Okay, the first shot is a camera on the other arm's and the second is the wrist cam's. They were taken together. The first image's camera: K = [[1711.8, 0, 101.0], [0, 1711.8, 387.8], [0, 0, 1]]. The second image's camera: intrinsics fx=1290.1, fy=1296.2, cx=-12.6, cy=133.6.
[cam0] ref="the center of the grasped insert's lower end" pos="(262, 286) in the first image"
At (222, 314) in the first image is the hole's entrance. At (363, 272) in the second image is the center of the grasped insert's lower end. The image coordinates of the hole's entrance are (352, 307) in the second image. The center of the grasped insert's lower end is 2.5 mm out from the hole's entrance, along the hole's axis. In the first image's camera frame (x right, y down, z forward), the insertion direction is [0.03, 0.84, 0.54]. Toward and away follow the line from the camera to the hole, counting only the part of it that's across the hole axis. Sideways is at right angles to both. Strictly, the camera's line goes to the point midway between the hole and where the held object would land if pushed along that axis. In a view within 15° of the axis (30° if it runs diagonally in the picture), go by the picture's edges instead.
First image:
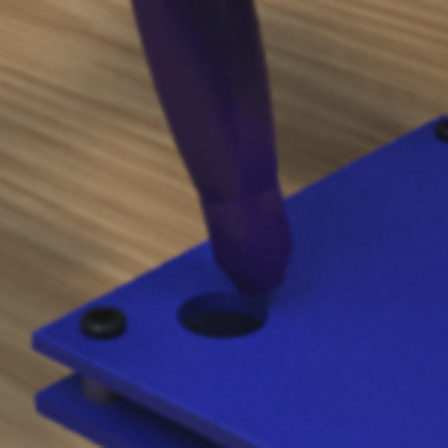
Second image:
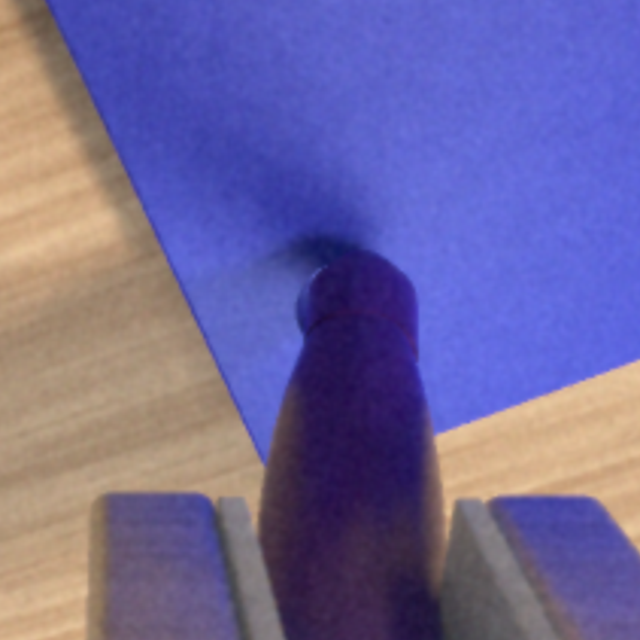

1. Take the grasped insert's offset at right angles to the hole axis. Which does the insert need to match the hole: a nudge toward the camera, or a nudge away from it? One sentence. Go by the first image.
It needs a nudge toward the camera.

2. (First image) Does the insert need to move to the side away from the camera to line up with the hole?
No

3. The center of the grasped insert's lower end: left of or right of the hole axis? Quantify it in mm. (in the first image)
right, 4.2 mm

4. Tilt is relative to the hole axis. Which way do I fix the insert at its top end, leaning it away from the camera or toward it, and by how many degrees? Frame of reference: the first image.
Toward the camera, 10°

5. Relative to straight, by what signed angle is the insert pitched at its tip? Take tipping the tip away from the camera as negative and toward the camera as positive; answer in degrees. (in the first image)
+10°

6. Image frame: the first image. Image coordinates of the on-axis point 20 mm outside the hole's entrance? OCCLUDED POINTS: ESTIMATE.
(224, 144)

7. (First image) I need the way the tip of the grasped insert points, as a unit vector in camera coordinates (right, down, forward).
[0.26, 0.90, 0.36]

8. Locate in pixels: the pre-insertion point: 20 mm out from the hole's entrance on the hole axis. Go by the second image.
(418, 439)

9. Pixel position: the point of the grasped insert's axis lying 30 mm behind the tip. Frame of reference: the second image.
(350, 534)

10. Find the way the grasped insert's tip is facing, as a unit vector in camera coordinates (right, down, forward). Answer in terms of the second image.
[0.27, -0.49, 0.83]

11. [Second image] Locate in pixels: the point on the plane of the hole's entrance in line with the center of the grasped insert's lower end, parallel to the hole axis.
(356, 259)

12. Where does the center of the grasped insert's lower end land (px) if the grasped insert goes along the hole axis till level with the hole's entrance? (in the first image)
(261, 305)
